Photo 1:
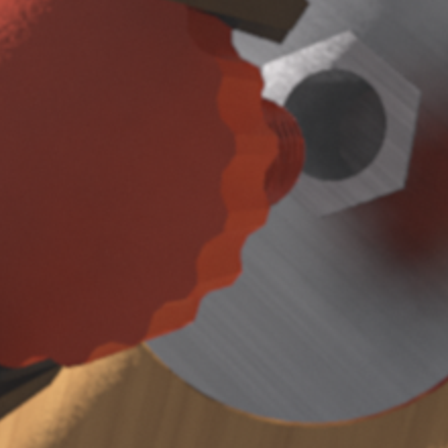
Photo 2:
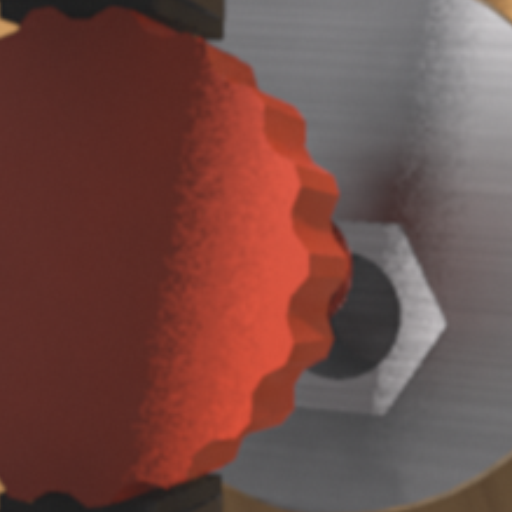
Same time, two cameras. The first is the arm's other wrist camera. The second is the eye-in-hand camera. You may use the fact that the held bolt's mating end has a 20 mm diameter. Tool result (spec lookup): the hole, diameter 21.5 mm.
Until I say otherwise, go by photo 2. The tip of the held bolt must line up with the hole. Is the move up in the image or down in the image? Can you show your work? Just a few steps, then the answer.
Tip at (289, 268), hole at (338, 315)
Gap along the axis ≈ 30.1 mm
Pushed straight in, it lands at (337, 267)
Its miss has a component of 48.1 px up in the image
Scale that way ≈ 6.02 px/mm
Offset = 48.1 / 6.02 = 8.0 mm
Answer: Down

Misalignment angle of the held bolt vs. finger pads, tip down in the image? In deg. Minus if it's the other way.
1

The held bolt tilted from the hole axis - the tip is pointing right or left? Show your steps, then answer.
Tip at (289, 268)
50 mm back along its center line: (148, 259)
If it were straight, that would be at (165, 271)
The difference has a component of 17.2 px left
At about 8.68 px/mm, that's 17.2 / 8.68 = 2.0 mm
Its tail end leans asin(2.0 / 50) = 2° that way, so its tip points right
Answer: Right

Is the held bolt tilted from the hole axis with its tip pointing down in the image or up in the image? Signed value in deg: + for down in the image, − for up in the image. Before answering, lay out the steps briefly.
Tip at (289, 268)
50 mm back along its center line: (148, 259)
If it were straight, that would be at (165, 271)
The difference has a component of 11.6 px up in the image
At about 9.21 px/mm, that's 11.6 / 9.21 = 1.3 mm
Its tail end leans asin(1.3 / 50) = 1° that way, so its tip points down in the image
Answer: 1
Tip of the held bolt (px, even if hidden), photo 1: (250, 152)
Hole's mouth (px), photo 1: (332, 124)
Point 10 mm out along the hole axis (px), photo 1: (315, 121)
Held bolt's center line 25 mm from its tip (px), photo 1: (190, 152)
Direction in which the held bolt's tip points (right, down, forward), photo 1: [0.28, -0.01, 0.96]
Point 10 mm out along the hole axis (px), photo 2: (323, 317)
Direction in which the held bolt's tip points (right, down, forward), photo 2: [0.23, 0.02, 0.97]
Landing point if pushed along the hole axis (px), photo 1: (308, 159)

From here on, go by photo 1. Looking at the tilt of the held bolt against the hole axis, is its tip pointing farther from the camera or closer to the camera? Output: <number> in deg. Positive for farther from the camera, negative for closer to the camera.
1

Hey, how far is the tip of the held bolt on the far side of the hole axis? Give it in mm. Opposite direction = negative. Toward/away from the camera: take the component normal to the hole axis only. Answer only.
3.5

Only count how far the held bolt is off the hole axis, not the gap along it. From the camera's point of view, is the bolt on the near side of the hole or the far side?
The far side.

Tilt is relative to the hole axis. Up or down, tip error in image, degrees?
Up 2°

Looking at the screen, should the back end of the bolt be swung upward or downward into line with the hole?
upward

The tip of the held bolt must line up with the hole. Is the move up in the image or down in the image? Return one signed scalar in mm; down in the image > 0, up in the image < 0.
-7.2
